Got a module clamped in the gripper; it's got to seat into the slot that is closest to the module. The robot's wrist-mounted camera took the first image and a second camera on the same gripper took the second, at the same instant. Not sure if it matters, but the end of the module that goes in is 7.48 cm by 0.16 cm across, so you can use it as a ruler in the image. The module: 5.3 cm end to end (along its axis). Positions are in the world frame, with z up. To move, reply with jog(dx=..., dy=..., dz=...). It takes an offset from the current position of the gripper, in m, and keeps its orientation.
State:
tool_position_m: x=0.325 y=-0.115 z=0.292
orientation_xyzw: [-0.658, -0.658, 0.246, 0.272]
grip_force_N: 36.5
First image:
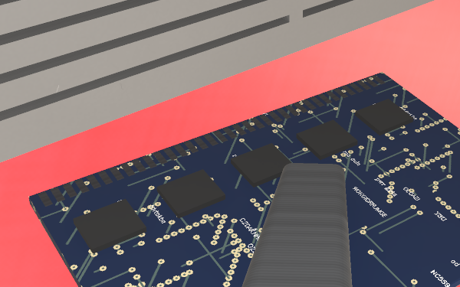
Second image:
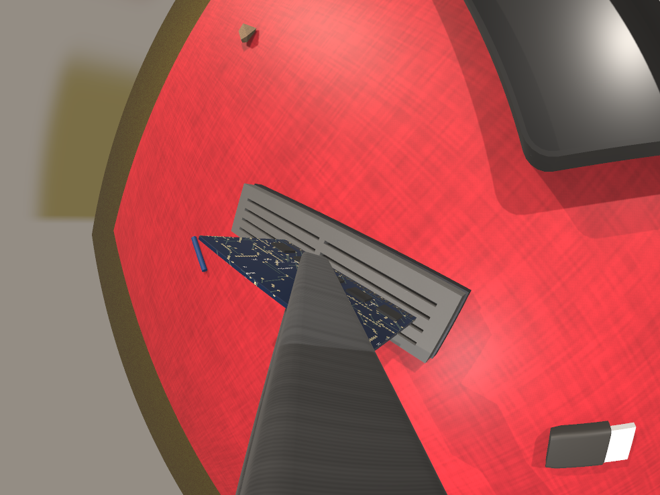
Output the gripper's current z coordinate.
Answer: 0.292 m
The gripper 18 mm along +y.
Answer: jog(dx=0.000, dy=0.018, dz=0.000)
